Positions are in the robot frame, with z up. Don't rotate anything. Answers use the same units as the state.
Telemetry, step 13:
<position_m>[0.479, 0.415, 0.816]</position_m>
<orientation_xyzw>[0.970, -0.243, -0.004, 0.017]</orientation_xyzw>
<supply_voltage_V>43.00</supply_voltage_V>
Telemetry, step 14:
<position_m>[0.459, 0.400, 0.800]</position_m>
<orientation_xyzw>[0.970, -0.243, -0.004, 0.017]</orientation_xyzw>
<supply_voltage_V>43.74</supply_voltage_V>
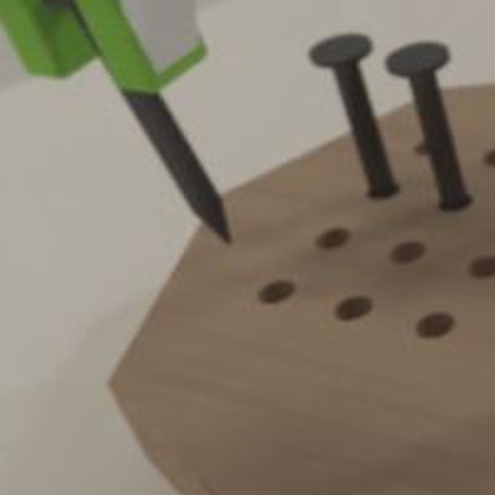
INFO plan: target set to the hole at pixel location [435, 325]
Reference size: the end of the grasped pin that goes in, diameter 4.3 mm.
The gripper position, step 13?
[0.479, 0.415, 0.816]
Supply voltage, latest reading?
43.74 V
